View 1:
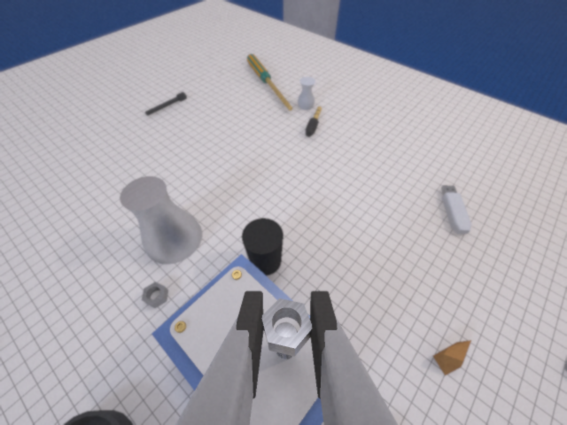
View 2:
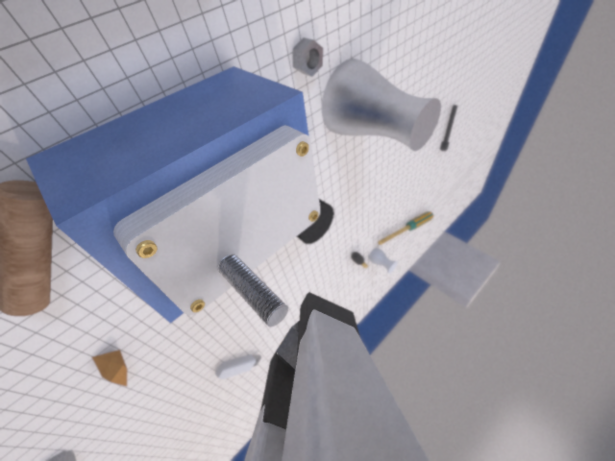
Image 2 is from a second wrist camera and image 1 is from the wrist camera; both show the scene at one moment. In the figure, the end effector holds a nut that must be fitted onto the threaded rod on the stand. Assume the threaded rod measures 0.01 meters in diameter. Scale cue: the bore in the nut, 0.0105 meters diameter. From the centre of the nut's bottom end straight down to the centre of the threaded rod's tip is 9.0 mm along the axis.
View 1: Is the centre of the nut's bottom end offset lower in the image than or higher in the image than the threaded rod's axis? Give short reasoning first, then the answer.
Leading end at (286, 331), threaded rod at (285, 334)
Gap along the axis ≈ 9.0 mm
Pushed straight on, it lands at (286, 336)
Its miss has a component of 1.7 px toward the bottom of the picture
Scale that way ≈ 2.68 px/mm
Offset = 1.7 / 2.68 = 0.6 mm
Answer: lower
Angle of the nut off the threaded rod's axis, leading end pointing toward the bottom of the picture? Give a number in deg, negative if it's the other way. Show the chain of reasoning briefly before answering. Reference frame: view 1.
Leading end at (286, 331)
10 mm back along its center line: (286, 319)
If it were straight, that would be at (286, 324)
The difference has a component of 4.9 px toward the top of the picture
At about 3.04 px/mm, that's 4.9 / 3.04 = 1.6 mm
Its back end leans asin(1.6 / 10) = 9° that way, so its leading end points toward the bottom of the picture
Answer: +9
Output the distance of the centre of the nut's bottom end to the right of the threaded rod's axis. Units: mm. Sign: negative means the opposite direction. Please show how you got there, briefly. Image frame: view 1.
Leading end at (286, 331), threaded rod at (285, 334)
Gap along the axis ≈ 9.0 mm
Pushed straight on, it lands at (286, 336)
Its miss has a component of 0.9 px to the right
Scale that way ≈ 2.5 px/mm
Offset = 0.9 / 2.5 = 0.4 mm
Answer: +0.4
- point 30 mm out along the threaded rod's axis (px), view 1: (285, 314)
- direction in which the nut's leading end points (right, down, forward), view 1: [0.00, 0.70, 0.72]
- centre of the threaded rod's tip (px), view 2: (278, 316)
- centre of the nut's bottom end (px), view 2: (293, 335)
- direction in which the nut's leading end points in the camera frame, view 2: [-0.77, -0.50, 0.40]
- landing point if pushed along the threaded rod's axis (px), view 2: (276, 317)
